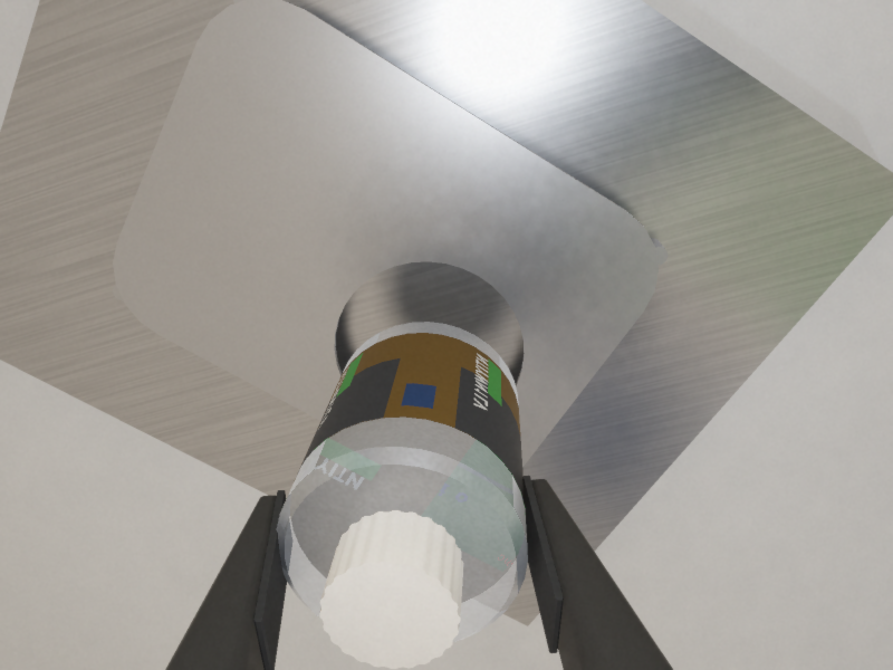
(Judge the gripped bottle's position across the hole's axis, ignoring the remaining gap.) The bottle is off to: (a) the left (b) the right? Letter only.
b

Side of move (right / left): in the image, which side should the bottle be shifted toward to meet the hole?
Left
